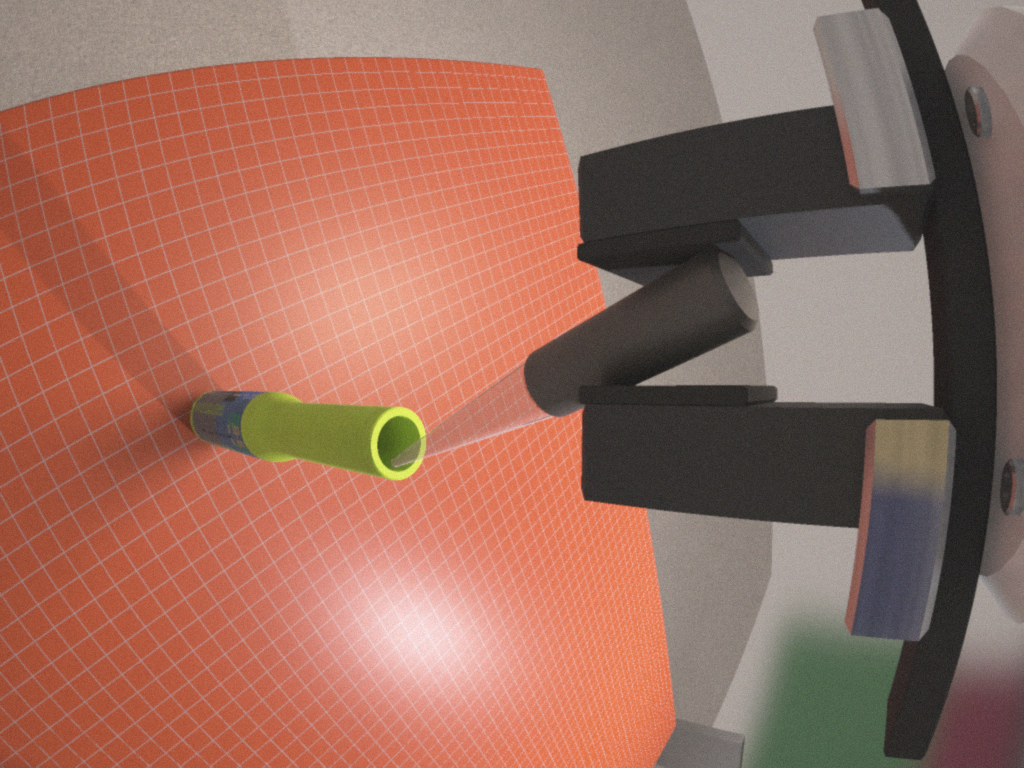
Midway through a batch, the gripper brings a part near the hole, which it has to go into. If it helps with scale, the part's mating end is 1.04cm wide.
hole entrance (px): x=399, y=443
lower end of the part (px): x=395, y=462
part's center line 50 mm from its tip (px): x=535, y=391
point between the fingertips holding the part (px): x=614, y=329
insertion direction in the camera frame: [-0.78, 0.00, 0.63]
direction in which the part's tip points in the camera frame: [-0.63, 0.34, 0.70]
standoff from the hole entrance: 7 mm
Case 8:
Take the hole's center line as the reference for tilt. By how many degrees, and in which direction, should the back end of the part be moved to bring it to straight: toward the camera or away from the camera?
13°, away from the camera
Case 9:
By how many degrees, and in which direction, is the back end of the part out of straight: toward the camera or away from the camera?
13°, toward the camera
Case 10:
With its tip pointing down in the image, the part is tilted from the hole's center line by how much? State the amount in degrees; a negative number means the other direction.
18
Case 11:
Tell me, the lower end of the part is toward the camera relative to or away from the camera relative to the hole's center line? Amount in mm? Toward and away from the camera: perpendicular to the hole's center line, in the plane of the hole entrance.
toward, 6 mm
